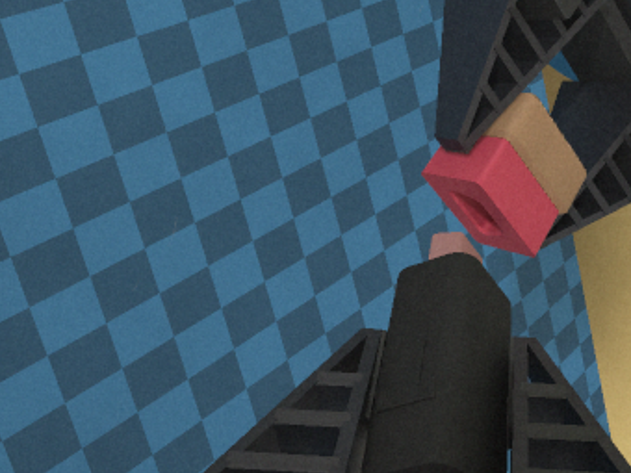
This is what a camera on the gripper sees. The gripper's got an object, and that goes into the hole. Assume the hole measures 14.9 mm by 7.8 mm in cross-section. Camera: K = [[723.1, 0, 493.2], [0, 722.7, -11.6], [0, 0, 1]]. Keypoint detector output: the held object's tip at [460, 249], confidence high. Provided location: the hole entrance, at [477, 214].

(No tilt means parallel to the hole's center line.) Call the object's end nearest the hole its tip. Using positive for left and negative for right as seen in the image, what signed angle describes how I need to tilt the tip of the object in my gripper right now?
-20°
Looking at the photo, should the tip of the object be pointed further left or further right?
It should be pointed further right.
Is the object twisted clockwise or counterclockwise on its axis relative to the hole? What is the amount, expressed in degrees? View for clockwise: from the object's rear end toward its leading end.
clockwise, 1 degree
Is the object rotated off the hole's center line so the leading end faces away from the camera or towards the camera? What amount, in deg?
away, 26 degrees
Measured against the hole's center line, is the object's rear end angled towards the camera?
yes
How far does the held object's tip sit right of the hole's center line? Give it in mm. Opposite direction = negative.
1
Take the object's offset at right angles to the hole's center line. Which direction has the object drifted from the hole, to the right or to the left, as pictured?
It has drifted to the right.
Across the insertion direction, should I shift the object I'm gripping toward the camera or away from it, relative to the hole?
I should shift it away from the camera.
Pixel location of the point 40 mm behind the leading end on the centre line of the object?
[437, 456]
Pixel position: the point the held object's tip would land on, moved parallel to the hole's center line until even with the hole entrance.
[482, 212]
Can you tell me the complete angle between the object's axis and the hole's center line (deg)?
33 degrees
